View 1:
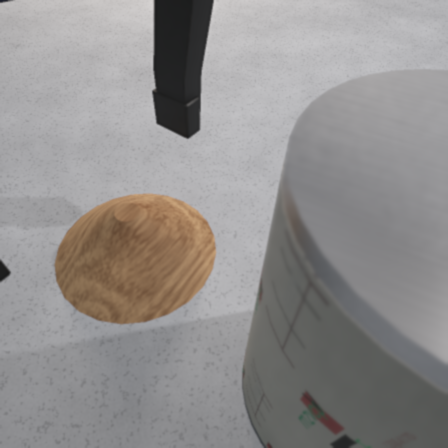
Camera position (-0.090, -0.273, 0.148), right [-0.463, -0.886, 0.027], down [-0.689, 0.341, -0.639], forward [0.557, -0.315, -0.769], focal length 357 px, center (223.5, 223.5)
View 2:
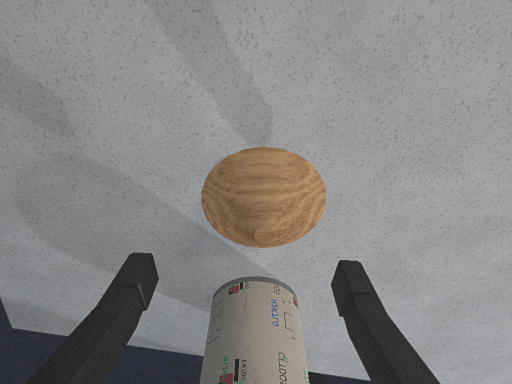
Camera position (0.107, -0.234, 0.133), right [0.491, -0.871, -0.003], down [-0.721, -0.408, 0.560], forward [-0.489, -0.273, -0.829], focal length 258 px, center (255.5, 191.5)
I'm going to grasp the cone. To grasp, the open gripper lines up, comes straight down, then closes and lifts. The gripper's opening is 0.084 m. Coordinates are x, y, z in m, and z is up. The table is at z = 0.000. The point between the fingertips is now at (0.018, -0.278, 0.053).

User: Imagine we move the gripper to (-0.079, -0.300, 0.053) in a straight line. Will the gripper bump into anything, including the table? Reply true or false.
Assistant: true
